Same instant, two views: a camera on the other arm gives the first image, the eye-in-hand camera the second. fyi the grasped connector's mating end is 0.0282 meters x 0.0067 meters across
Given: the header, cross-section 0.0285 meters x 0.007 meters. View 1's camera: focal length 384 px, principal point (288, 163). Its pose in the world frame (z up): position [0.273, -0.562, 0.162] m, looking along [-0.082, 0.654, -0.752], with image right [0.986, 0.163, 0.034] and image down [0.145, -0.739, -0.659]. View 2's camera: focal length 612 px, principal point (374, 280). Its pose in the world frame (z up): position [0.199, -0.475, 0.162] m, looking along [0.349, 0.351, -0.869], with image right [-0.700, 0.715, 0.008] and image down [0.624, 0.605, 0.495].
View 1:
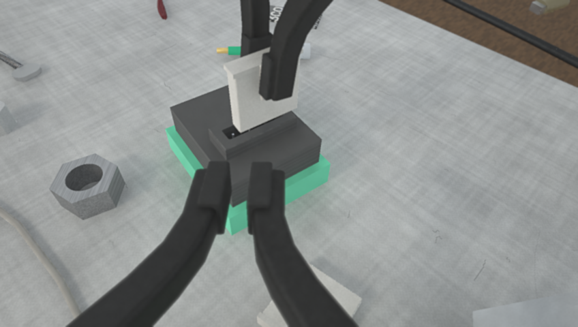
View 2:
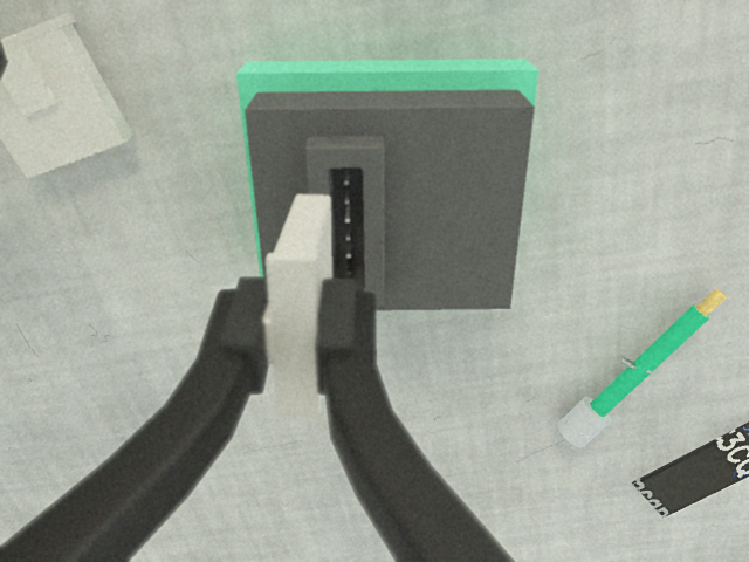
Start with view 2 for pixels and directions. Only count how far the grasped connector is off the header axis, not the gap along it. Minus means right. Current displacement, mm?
6 mm
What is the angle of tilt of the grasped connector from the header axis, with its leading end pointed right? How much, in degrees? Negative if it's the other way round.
2
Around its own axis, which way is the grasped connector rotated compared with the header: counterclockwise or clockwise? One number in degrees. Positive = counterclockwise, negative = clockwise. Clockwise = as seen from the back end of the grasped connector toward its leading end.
-2
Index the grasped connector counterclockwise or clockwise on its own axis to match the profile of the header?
Counterclockwise
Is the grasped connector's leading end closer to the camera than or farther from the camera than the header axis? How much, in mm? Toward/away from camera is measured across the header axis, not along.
3 mm farther
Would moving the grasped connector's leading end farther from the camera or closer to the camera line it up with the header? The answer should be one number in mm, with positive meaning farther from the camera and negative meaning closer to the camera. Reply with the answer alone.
-3
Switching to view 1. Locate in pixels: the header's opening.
(253, 122)
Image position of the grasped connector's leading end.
(265, 115)
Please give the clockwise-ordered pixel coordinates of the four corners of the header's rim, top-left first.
(221, 130), (275, 106), (284, 115), (229, 139)
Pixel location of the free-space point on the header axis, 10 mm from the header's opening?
(252, 105)
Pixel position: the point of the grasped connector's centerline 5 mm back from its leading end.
(265, 106)
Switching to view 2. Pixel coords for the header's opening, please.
(347, 232)
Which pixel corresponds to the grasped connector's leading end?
(315, 260)
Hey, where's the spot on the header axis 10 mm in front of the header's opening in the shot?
(346, 254)
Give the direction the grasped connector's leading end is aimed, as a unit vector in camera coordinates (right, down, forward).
[0.02, -0.47, 0.88]
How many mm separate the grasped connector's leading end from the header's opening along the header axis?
8 mm
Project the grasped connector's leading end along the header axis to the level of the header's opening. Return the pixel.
(317, 243)
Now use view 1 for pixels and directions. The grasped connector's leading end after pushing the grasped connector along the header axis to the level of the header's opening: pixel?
(266, 128)
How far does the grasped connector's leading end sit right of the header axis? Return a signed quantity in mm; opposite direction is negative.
5
